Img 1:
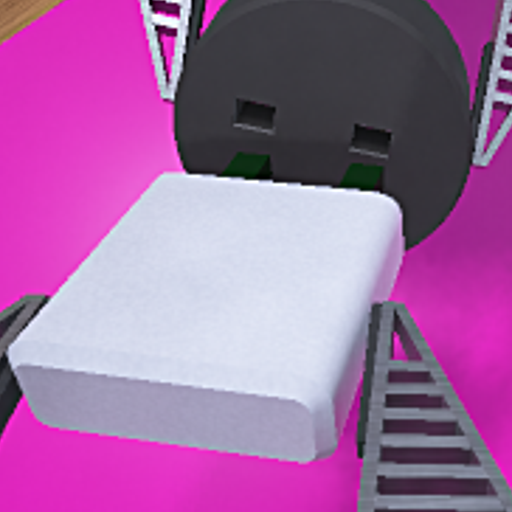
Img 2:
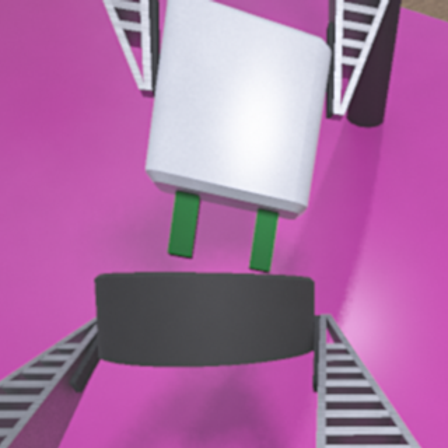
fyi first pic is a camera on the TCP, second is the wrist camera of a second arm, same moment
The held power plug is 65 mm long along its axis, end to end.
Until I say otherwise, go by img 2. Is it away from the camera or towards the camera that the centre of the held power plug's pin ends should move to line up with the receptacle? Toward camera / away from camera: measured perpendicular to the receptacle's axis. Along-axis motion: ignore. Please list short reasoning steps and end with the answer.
Img 2: tip at x=220, y=264, receptacle at x=218, y=276
Img 1: tip at x=311, y=167, receptacle at x=313, y=128
Let g be the gap along the axis, d the offset away from img 2's camera, and s the offset to the right in img 2
s ≈ 0.7 mm
In img 2 it looks 3.4 mm out along the axis: 1.0 g - 0.04 d = 3.4
In img 1 it looks 6.9 mm out along the axis: 0.45 g + 0.83 d + 0.34 s = 6.9
Solving: g = 3.6 mm, d = 6.1 mm
Answer: Towards
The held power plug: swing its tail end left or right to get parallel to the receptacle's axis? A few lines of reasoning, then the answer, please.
Tip at x=220, y=264
50 mm back along its center line: x=246, y=86
If it were straight, that would be at x=215, y=79
The difference has a component of 31.0 px right
At about 3.78 px/mm, that's 31.0 / 3.78 = 8.2 mm
Its tail end leans asin(8.2 / 50) = 9° that way, so its tip points left
Answer: Left
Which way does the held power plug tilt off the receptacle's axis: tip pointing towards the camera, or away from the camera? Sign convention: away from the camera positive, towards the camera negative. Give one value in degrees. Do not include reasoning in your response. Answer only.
0
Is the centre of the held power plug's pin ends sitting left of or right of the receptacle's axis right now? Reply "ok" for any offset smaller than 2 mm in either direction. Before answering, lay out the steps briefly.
Tip at x=220, y=264, receptacle at x=218, y=276
Gap along the axis ≈ 3.7 mm
Pushed straight in, it lands at x=220, y=277
Its miss has a component of 2.7 px right
Scale that way ≈ 3.72 px/mm
Offset = 2.7 / 3.72 = 0.7 mm
Answer: ok
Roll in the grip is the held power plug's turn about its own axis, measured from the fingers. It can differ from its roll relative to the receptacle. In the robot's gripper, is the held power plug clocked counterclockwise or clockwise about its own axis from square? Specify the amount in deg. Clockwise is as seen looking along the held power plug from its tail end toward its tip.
0°
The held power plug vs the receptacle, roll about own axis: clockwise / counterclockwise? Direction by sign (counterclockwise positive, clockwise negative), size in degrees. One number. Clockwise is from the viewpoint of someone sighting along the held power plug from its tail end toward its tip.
12
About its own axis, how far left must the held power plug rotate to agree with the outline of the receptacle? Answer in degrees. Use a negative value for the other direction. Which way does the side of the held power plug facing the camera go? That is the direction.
12
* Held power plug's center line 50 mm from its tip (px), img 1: x=211, y=336
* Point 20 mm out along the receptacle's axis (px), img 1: x=298, y=180
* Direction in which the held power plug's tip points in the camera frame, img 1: [0.16, -0.64, 0.75]
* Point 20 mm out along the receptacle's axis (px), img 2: x=216, y=200
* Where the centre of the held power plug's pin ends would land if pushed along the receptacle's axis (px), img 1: x=314, y=158
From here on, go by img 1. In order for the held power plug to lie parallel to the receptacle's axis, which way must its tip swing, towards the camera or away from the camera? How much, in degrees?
Away, 4°
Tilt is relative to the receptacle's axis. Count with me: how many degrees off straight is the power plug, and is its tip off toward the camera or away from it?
4 degrees, toward the camera.
